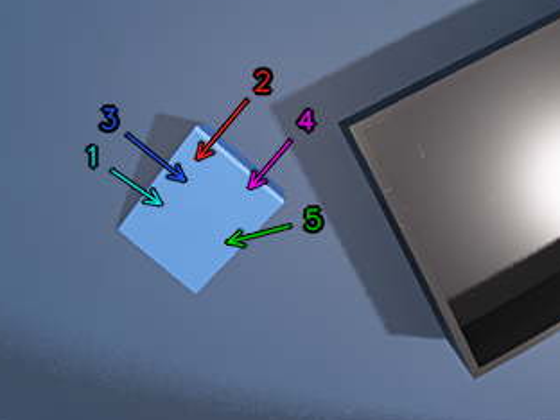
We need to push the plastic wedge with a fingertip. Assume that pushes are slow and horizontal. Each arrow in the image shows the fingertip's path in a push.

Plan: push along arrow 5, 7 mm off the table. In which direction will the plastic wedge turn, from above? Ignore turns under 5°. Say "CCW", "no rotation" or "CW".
CW

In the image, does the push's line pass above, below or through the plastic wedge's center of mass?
Below it

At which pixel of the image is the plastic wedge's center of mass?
(210, 198)

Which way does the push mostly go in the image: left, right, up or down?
left

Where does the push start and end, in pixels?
From (289, 226) to (228, 242)
